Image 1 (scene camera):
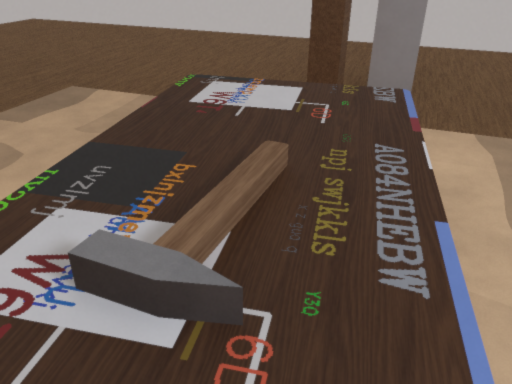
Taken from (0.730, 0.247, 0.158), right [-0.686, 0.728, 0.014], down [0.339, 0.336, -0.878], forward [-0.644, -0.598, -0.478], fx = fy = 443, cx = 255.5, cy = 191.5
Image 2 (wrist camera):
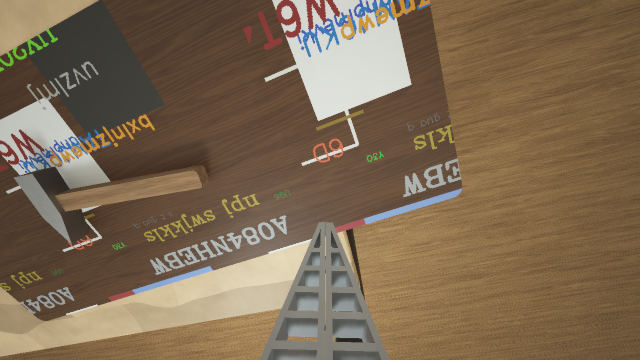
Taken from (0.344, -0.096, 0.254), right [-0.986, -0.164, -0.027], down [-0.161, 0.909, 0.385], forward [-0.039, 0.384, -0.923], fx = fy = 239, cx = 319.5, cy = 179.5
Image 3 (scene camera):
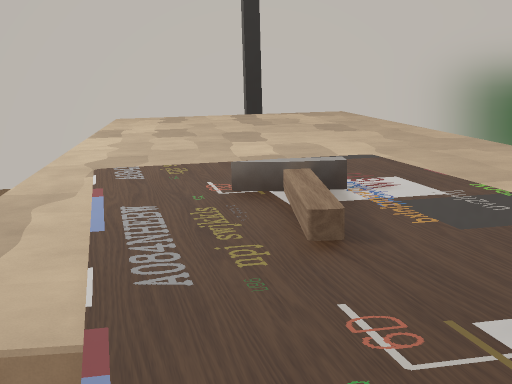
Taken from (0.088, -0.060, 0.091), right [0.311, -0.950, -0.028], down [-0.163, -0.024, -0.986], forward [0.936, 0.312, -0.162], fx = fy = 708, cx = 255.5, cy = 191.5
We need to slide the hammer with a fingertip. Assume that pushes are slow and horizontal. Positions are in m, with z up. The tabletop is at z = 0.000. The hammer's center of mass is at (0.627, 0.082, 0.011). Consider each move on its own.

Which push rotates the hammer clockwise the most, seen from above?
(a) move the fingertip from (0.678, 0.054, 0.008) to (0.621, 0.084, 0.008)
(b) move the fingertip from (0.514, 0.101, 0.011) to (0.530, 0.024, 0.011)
(a)

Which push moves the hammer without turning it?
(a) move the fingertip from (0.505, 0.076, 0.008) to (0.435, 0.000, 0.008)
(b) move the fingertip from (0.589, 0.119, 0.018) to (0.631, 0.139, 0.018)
(a)

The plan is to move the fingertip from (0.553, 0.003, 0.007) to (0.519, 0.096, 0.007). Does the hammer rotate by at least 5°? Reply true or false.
true

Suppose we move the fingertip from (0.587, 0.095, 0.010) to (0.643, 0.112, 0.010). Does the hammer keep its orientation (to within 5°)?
No.

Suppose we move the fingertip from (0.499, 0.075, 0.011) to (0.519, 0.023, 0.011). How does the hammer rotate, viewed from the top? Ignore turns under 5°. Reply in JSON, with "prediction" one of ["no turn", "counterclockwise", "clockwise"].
{"prediction": "counterclockwise"}

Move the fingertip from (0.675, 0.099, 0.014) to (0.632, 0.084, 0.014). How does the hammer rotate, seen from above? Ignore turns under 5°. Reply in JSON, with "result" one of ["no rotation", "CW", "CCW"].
{"result": "no rotation"}

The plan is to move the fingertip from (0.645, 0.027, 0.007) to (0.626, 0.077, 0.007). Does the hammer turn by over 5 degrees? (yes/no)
no
